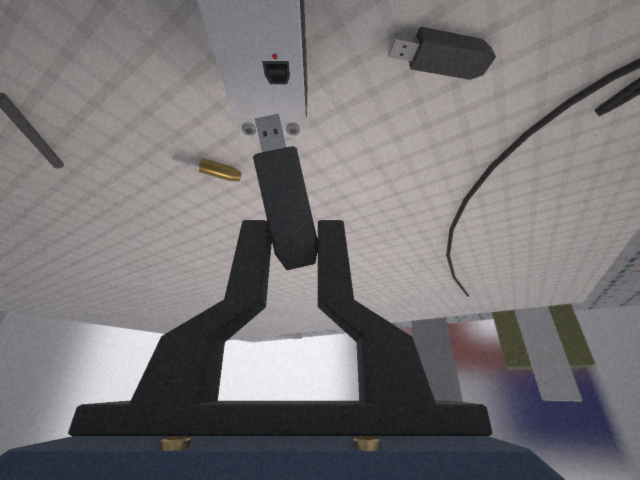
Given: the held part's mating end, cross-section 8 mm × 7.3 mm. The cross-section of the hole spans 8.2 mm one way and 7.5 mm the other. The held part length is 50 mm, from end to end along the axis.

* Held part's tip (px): (268, 120)
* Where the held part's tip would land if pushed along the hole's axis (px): (274, 65)

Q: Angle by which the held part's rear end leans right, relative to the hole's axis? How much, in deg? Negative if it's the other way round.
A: 18.8

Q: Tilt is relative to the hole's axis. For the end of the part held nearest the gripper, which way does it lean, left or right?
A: right
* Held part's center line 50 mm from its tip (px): (300, 265)

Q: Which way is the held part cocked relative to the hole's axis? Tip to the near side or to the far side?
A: Near side

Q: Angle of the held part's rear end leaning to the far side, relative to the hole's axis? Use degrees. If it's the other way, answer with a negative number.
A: 23.2

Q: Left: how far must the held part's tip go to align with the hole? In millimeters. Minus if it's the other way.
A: -1
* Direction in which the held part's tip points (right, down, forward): [-0.22, -0.98, 0.00]

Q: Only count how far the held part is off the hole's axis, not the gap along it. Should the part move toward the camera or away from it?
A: away

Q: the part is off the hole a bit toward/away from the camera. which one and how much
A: toward, 3 mm
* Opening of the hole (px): (277, 73)
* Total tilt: 29.5°
